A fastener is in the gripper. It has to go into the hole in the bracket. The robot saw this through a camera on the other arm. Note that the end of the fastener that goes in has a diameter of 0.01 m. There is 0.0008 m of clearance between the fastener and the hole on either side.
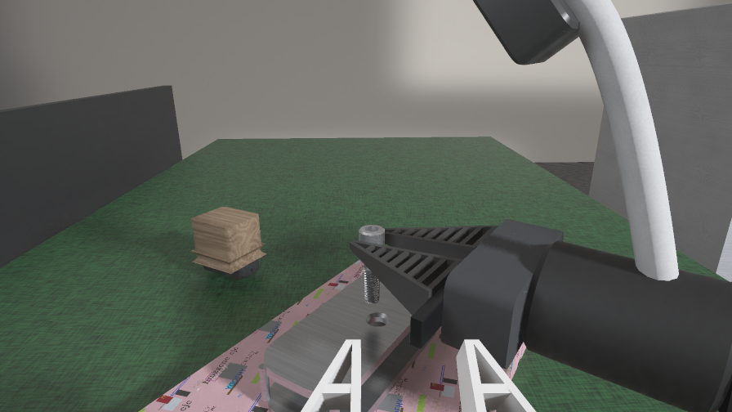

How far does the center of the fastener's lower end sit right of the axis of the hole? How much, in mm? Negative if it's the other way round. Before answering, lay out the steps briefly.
Lower end at (372, 300), hole at (377, 319)
Gap along the axis ≈ 12.8 mm
Pushed straight in, it lands at (372, 317)
Its miss has a component of 5.7 px left
Scale that way ≈ 1.58 px/mm
Offset = 5.7 / 1.58 = 3.6 mm
Answer: -3.6

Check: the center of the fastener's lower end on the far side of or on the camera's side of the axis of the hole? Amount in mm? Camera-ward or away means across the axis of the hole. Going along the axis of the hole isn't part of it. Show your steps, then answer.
Lower end at (372, 300), hole at (377, 319)
Gap along the axis ≈ 12.8 mm
Pushed straight in, it lands at (372, 317)
Its miss has a component of 1.6 px away from the camera
Scale that way ≈ 0.9 px/mm
Offset = 1.6 / 0.9 = 1.8 mm
Answer: 1.8 mm to the far side
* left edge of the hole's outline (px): (368, 319)
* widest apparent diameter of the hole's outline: 18 px
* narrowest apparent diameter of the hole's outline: 10 px
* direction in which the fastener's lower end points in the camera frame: [0.01, 0.94, 0.33]
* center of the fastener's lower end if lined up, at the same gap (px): (377, 301)
